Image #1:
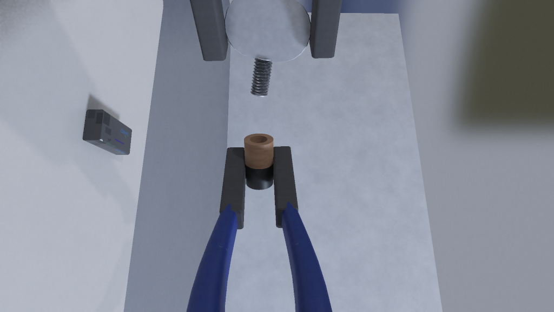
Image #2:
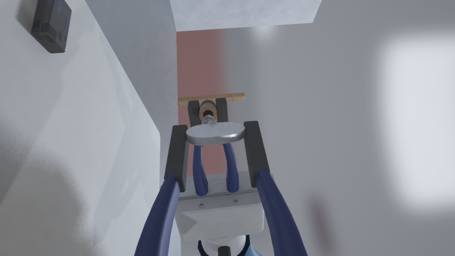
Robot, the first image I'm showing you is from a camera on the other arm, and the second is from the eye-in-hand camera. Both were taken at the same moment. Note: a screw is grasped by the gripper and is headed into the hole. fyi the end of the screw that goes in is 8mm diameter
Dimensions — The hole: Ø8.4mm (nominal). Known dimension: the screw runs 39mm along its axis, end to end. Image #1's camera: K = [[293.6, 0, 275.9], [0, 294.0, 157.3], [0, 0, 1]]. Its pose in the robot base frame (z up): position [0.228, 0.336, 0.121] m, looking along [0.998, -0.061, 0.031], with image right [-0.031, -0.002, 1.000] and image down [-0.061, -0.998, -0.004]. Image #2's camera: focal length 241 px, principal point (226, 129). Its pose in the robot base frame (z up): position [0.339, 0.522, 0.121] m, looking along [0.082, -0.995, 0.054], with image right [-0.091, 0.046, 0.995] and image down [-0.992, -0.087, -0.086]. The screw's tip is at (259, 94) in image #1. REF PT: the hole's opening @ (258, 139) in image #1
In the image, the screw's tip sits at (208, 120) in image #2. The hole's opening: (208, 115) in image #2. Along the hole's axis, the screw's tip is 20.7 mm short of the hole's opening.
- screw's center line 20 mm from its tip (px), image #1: (265, 47)
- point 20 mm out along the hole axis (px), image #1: (257, 97)
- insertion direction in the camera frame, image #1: [-0.01, 0.89, 0.46]
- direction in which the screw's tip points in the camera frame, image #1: [-0.16, 0.88, 0.45]
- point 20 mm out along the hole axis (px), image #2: (208, 122)
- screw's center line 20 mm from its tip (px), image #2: (213, 129)
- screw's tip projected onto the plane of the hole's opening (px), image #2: (208, 112)
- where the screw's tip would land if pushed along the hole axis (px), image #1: (259, 137)
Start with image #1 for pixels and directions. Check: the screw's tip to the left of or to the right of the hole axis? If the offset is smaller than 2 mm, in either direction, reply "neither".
neither
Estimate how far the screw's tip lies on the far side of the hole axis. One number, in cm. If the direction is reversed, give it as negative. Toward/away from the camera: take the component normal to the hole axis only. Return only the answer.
0.21
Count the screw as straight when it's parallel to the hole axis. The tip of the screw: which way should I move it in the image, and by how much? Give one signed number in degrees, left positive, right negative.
-9°
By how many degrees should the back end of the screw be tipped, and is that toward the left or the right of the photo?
9°, toward the left.
